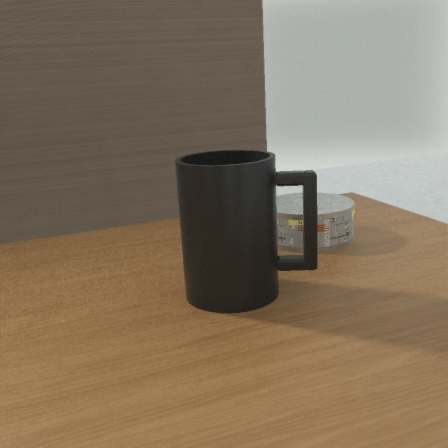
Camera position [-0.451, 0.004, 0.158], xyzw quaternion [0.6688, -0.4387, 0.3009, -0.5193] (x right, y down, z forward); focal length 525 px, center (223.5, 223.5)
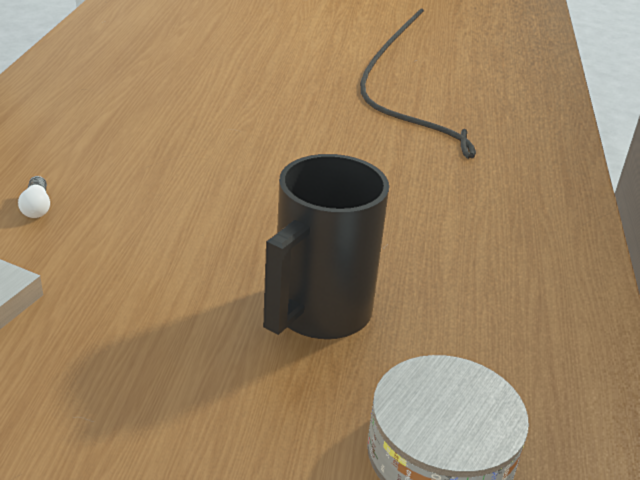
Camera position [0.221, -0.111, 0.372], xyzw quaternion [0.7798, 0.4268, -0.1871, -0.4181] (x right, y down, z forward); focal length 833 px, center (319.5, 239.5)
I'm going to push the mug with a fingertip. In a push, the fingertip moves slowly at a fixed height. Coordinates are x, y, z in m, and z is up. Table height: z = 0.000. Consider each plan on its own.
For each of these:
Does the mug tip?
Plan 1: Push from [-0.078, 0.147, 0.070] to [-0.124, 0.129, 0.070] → No
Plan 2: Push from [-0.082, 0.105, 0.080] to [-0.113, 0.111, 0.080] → No
